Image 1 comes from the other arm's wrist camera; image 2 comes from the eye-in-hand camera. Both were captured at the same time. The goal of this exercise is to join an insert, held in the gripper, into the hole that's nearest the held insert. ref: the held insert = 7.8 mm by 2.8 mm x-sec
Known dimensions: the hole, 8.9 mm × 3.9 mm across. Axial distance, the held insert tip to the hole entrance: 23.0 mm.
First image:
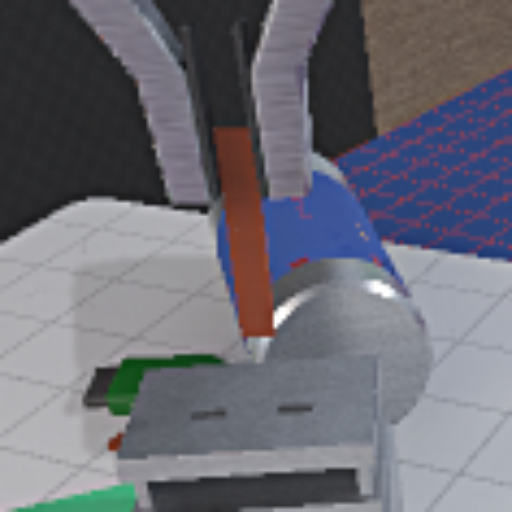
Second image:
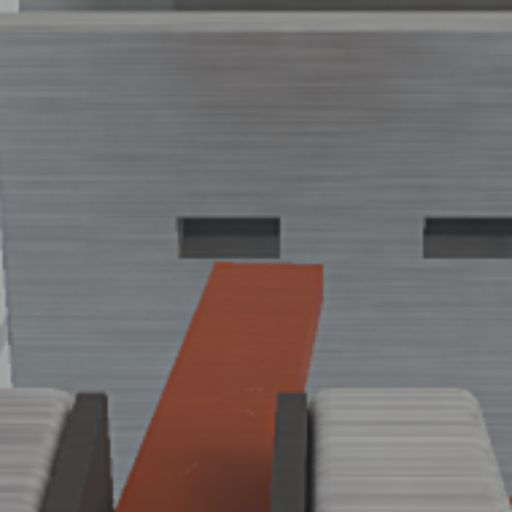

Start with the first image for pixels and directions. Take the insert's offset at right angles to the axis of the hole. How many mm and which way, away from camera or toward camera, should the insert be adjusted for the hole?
4 mm away from the camera.
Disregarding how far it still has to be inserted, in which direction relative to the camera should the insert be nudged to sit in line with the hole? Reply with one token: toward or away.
away
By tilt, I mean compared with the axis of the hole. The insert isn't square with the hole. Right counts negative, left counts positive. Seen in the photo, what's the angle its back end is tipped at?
-4°
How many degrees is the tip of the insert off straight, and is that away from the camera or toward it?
2°, away from the camera
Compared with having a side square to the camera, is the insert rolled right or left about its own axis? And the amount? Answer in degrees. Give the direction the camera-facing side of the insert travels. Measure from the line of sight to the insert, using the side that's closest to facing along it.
Can't tell exactly from this view: probably between 53° left and 7° right. A closer look or another angle would help.
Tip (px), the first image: [259, 334]
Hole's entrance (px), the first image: [295, 408]
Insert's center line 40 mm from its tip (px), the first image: [238, 164]
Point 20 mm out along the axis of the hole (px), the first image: [281, 335]
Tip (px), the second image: [269, 280]
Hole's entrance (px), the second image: [228, 237]
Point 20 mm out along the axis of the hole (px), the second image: [213, 325]
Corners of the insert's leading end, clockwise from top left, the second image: [215, 260], [323, 263], [323, 299], [216, 296]
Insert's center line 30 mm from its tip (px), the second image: [214, 462]
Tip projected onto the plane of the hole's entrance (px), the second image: [278, 185]
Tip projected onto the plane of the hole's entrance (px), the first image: [275, 420]
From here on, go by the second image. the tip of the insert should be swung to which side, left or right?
left
